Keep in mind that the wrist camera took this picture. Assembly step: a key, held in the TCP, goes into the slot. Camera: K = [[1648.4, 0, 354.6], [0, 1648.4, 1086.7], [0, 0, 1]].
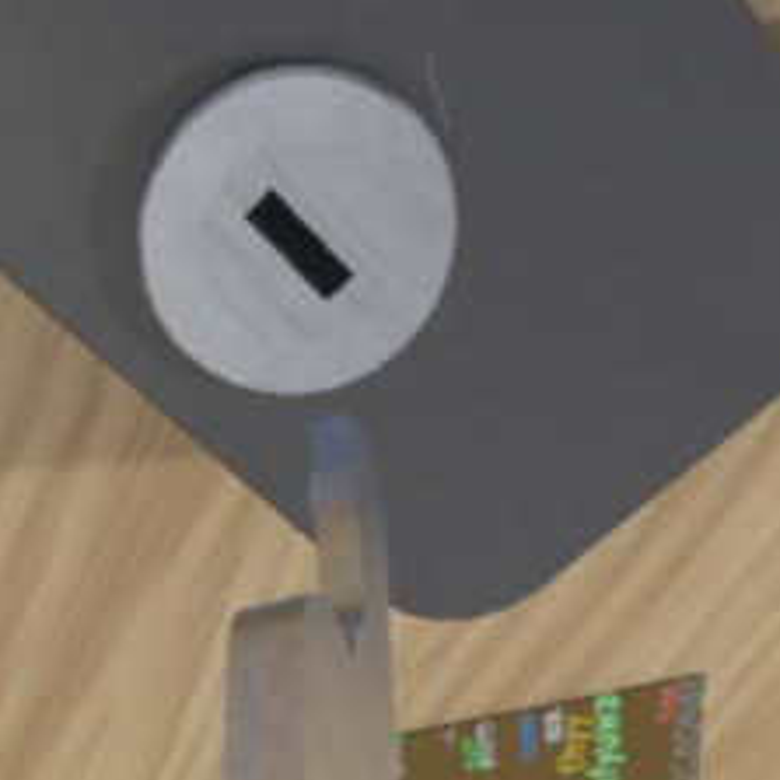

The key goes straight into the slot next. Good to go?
Not yet. Swing the key's rear end 8.7° right, pivoting on its tip. Roll it 25.5° counterclockwise, as seen from its rear end. Shift the key 0.7 mm right and 4.7 mm farther from the camera. Then guide it straight in.

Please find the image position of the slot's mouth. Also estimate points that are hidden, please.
(299, 246)

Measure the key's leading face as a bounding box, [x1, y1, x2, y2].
[320, 421, 371, 468]

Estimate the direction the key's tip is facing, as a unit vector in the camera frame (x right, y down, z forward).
[-0.02, -0.83, 0.56]

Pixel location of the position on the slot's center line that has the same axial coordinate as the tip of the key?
(375, 507)

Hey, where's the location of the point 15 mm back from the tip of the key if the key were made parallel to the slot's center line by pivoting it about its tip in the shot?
(389, 600)

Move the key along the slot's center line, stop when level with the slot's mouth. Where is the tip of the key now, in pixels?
(273, 186)
